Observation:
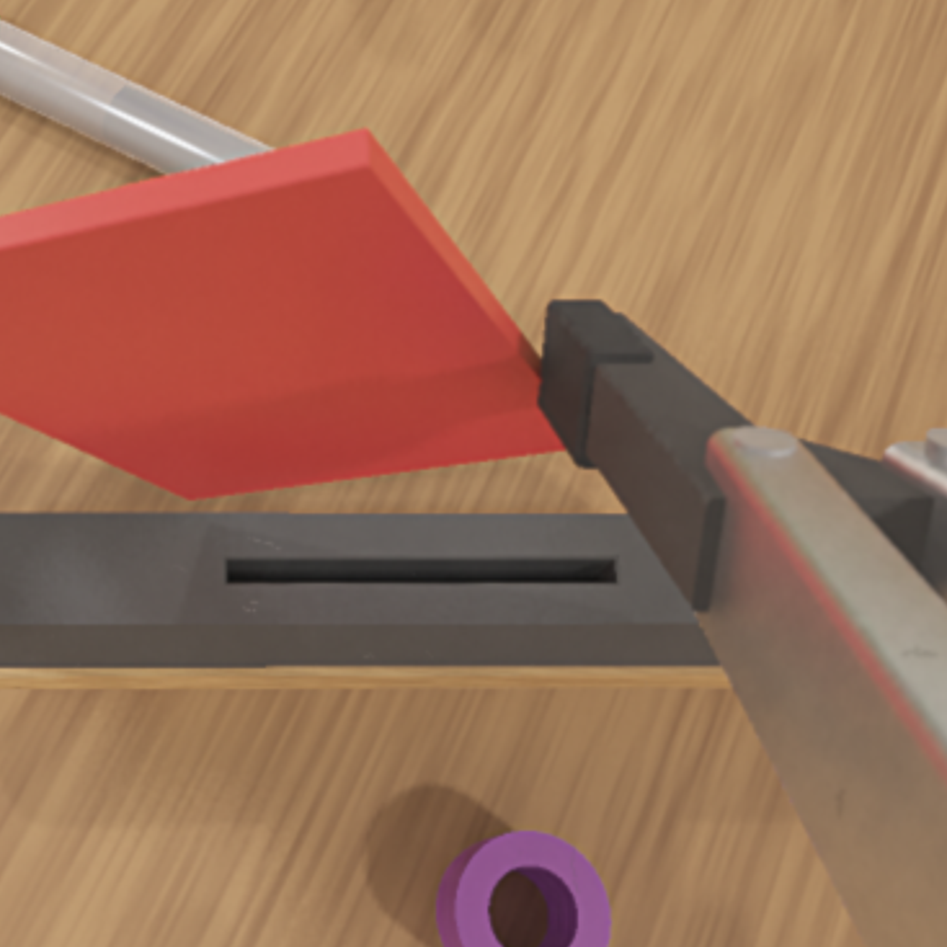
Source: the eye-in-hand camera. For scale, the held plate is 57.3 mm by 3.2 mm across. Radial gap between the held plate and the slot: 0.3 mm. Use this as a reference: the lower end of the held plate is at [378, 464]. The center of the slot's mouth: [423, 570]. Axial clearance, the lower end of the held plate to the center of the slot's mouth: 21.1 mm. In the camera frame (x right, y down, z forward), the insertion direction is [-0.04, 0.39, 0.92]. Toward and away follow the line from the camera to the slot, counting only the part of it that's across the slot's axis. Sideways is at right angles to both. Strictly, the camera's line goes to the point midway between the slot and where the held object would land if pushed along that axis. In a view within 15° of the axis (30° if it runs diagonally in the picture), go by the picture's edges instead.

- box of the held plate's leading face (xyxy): [189, 423, 593, 501]
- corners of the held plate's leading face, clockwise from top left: [189, 479], [591, 423], [593, 447], [189, 501]
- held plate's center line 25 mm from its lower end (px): [307, 414]
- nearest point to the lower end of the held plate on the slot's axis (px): [447, 531]
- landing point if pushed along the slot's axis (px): [361, 509]
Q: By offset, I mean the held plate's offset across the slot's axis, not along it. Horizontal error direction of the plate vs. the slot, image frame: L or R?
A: L
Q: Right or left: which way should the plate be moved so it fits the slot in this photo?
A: right
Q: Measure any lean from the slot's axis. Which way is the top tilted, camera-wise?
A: Toward the camera.
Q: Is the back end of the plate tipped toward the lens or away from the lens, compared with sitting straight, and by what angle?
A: Toward the lens, 16°
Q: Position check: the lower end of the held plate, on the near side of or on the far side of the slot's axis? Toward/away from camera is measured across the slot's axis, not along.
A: far side
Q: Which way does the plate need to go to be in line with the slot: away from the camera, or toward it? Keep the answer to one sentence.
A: It needs to go toward the camera.
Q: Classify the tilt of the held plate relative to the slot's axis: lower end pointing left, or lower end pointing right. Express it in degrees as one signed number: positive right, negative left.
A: 22
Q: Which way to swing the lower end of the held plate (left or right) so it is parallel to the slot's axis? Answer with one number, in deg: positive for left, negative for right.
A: 22
